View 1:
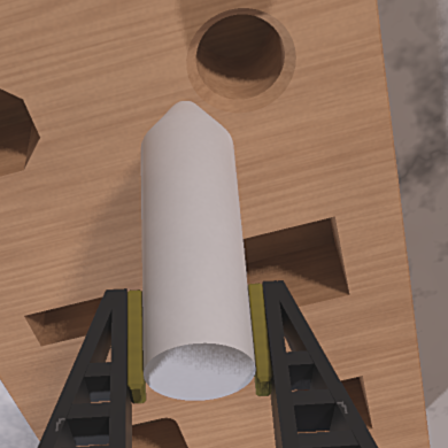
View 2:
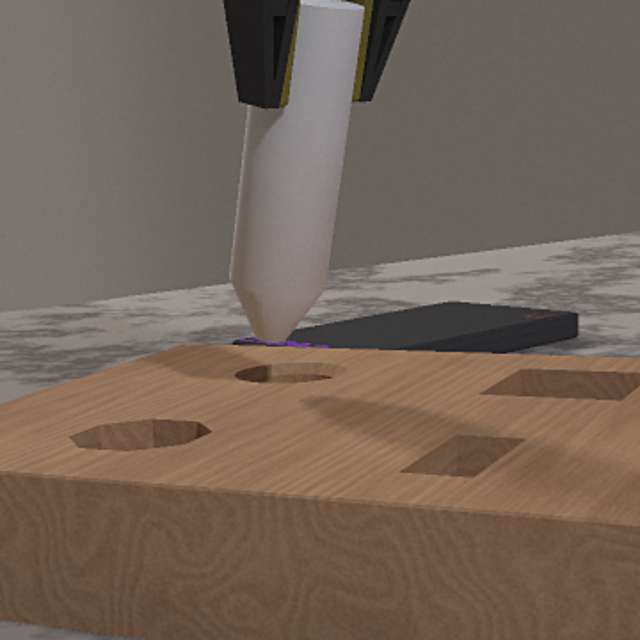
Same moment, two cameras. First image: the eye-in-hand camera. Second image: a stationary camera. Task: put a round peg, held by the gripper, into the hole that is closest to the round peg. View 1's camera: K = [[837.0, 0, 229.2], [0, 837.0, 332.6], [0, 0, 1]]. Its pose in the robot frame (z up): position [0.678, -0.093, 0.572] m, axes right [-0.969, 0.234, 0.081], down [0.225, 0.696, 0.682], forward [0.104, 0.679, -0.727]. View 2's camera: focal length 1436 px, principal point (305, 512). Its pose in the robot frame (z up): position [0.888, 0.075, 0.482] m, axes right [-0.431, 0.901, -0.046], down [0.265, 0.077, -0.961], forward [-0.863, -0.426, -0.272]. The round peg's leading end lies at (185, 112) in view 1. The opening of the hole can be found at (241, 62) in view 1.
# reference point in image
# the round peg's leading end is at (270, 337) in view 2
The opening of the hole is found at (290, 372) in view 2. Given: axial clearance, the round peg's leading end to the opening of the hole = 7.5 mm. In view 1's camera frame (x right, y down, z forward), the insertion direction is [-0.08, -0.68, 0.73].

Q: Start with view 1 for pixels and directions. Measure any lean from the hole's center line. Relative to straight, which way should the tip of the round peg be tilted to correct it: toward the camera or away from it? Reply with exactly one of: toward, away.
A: away
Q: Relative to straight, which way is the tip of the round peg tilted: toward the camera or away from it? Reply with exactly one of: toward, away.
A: toward
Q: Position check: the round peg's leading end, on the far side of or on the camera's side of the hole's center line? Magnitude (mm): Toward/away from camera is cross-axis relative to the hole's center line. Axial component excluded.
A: 3 mm to the far side
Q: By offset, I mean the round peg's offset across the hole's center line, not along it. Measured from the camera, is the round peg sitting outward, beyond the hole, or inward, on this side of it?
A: Outward
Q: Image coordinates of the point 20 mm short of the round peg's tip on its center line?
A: (190, 203)
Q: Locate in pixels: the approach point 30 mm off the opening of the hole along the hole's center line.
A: (260, 157)
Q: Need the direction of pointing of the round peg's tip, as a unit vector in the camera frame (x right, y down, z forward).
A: [-0.07, -0.83, 0.55]
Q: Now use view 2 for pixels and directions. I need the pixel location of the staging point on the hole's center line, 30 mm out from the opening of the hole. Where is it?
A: (281, 184)
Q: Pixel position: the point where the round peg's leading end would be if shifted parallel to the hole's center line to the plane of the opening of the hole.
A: (272, 385)
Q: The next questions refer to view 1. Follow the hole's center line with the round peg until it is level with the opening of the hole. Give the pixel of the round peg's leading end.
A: (183, 90)
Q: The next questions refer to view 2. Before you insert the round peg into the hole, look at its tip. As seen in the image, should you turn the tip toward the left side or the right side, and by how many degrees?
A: The right side, 9.8 degrees
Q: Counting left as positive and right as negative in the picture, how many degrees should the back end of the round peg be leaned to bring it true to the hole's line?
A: 9.8°
